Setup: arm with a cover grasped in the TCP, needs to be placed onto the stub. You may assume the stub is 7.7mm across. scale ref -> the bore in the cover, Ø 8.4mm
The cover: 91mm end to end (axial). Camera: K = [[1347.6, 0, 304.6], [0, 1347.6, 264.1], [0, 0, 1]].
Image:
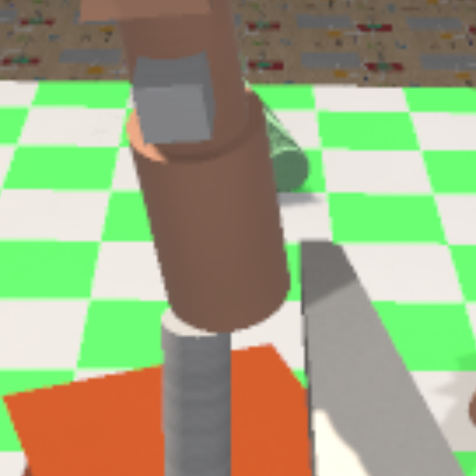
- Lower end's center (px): [229, 289]
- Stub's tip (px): [196, 318]
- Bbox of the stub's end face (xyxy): [161, 300, 231, 336]
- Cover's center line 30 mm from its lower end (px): [180, 42]
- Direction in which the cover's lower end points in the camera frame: [0.10, 0.72, 0.69]
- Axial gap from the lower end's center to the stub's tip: 8.6 mm
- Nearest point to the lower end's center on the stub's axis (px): [196, 249]
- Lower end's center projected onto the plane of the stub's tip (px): [228, 360]
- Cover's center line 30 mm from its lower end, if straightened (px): [231, 2]

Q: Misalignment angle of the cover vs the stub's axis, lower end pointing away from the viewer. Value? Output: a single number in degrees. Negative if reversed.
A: 14

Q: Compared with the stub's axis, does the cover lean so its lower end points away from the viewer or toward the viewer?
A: Away

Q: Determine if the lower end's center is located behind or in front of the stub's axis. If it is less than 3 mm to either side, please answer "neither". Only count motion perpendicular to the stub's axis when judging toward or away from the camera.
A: In front

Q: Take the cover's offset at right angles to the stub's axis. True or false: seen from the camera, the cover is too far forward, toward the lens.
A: True
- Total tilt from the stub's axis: 17 deg
